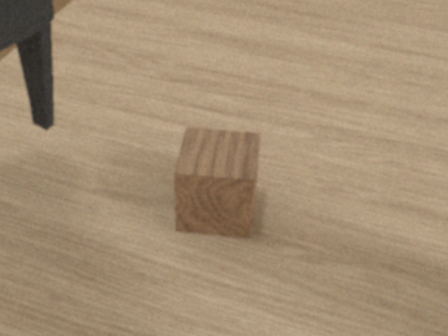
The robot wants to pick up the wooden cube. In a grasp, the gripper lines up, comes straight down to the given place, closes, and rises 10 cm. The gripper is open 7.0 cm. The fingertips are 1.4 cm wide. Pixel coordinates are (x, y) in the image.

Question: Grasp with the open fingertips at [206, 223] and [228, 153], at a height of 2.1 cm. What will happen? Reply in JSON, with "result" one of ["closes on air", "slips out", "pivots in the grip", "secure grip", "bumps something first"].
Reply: {"result": "secure grip"}
